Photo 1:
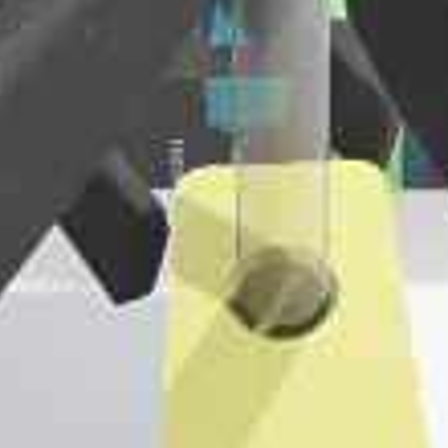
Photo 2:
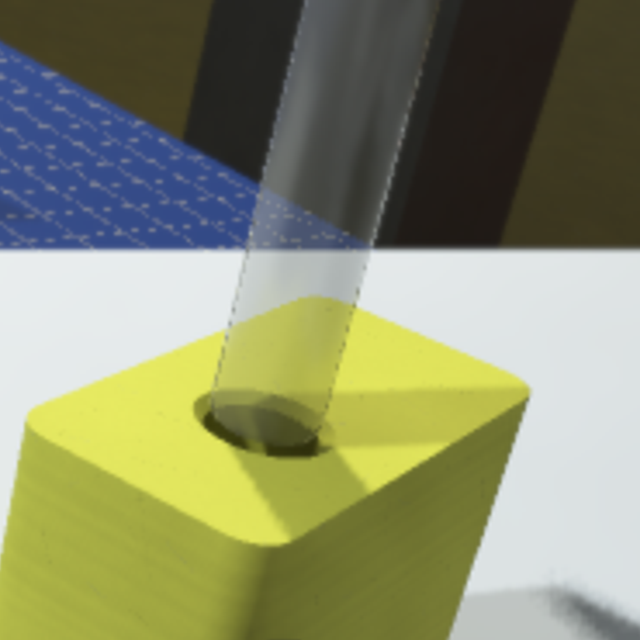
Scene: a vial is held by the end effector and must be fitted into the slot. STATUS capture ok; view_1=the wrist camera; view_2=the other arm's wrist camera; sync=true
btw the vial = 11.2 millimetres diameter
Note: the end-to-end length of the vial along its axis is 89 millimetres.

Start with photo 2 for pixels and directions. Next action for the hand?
It's lined up and straight, so slide it straight in.
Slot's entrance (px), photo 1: (282, 290)
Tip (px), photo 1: (282, 290)
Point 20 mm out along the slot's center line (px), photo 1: (281, 154)
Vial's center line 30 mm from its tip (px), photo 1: (281, 80)
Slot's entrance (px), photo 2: (264, 422)
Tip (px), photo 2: (263, 420)
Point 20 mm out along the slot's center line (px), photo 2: (313, 232)
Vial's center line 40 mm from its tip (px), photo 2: (368, 16)
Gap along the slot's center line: 0.1 mm
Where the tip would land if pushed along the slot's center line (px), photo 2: (263, 421)
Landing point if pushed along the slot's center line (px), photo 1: (282, 290)
